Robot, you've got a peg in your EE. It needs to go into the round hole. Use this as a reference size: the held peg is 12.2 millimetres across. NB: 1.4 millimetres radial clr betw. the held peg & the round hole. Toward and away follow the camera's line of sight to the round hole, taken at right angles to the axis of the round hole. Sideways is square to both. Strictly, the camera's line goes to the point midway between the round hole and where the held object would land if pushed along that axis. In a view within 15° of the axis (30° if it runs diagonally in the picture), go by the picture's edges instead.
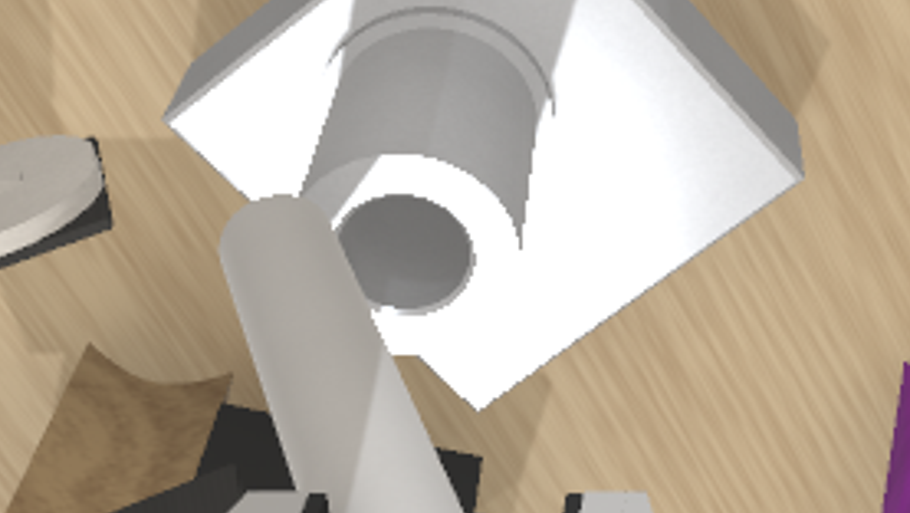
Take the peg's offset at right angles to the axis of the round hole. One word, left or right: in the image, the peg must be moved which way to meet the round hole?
right
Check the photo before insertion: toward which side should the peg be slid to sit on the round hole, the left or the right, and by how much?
The right, 13.5 mm
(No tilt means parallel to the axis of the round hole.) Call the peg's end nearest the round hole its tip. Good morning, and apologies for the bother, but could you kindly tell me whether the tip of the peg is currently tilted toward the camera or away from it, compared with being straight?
Away
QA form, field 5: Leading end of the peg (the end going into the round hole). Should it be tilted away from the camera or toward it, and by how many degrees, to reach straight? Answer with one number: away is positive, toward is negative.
-9°
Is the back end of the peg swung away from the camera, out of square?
No
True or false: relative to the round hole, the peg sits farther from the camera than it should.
False
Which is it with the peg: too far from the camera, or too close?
Too close to the camera, 1.2 mm.
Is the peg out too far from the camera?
No
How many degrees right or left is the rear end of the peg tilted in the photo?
18° right.
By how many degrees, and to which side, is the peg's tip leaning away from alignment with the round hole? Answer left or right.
18 degrees, left
